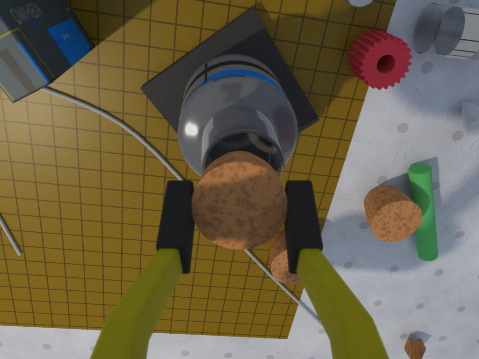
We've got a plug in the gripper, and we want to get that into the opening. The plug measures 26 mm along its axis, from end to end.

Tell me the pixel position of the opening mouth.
[243, 168]
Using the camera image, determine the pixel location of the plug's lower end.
[239, 180]
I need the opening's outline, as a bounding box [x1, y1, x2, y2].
[204, 133, 281, 200]
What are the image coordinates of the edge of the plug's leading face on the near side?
[235, 151]
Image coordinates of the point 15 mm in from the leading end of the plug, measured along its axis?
[239, 194]
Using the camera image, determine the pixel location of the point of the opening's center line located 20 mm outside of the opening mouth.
[247, 194]
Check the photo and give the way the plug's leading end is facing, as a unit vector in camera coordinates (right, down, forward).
[0.00, -0.36, 0.93]
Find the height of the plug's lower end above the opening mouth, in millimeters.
4 mm
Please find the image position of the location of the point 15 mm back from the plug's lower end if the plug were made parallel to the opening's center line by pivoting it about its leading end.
[242, 200]
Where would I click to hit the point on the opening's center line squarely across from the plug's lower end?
[244, 172]
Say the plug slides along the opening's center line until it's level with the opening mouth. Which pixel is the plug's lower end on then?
[238, 175]
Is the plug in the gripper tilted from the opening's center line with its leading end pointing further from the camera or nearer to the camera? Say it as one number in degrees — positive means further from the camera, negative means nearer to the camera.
9.6
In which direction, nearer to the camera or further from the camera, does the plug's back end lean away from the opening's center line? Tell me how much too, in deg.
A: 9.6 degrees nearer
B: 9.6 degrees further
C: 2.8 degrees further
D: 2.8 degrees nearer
A
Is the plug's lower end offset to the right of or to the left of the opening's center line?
left
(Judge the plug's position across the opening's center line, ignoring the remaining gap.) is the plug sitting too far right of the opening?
no
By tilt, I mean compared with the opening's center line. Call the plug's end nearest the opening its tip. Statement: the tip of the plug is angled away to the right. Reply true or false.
true
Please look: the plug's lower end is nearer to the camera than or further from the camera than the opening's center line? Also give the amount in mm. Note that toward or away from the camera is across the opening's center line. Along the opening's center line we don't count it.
further, 3 mm
